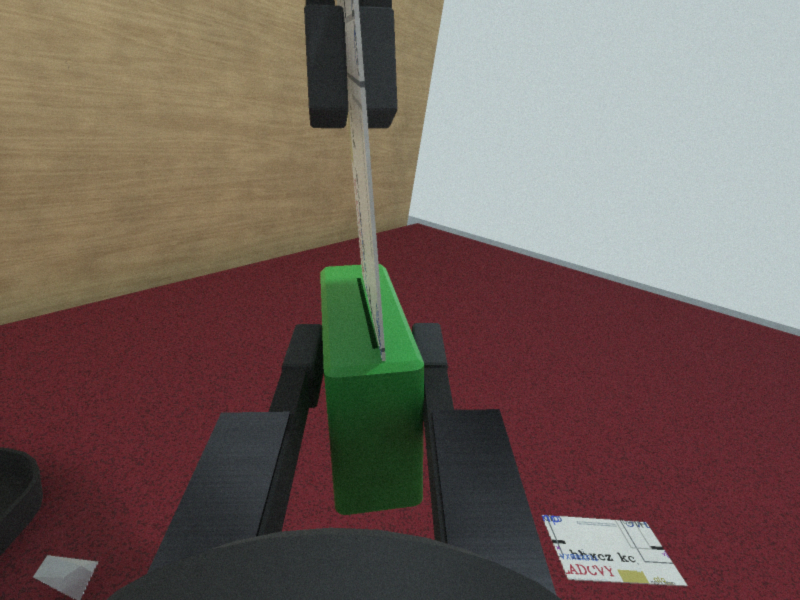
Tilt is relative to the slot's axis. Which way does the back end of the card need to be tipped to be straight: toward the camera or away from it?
The back end needs to be tipped away from the camera.
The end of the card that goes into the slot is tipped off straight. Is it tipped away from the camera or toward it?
away
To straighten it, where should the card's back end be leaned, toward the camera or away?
It should be leaned away from the camera.
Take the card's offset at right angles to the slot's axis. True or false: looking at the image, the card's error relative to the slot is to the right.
True
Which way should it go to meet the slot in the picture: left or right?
Left
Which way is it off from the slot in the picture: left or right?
Right
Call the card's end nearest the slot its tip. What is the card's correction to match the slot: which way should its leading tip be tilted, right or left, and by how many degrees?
Left, 3 degrees
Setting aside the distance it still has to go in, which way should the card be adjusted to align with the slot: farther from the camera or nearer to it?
Farther
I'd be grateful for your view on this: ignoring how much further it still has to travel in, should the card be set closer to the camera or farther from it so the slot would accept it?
farther
